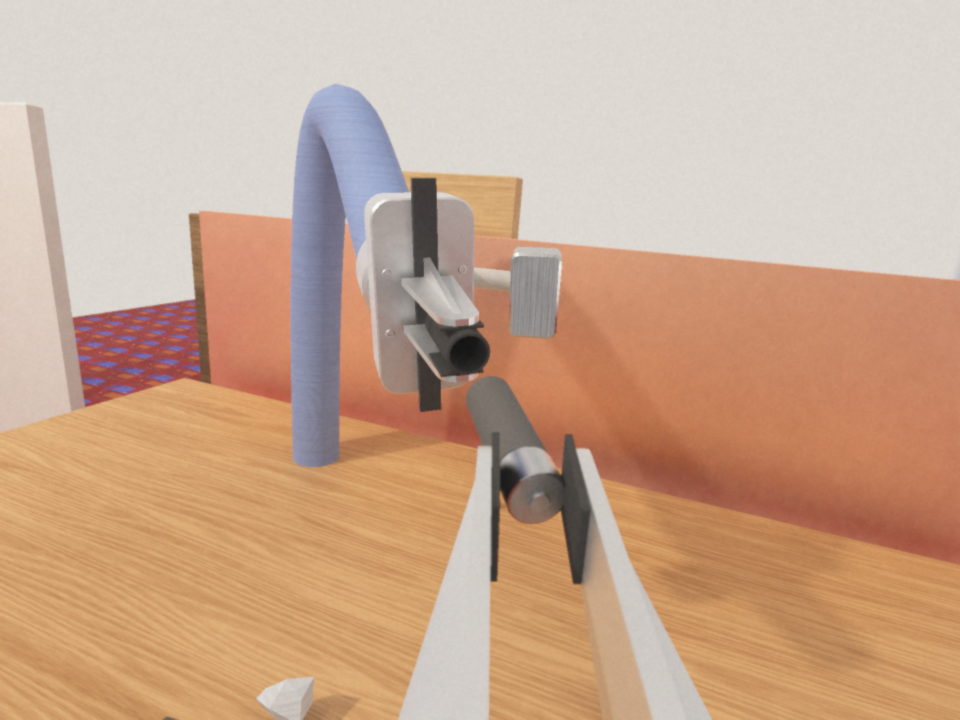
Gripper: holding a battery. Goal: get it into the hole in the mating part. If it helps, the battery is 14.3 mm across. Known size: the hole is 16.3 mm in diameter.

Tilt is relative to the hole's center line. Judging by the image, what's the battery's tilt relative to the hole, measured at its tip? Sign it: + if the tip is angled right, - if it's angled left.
4°
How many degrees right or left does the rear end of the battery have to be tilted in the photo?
4° right.
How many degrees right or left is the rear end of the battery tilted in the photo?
4° left.
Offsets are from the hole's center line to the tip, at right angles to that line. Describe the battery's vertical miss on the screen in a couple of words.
Too far up
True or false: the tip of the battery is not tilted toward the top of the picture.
False
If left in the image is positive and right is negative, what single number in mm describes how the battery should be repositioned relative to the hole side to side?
-10.0 mm
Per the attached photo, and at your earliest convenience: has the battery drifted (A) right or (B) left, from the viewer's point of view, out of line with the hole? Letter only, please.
B
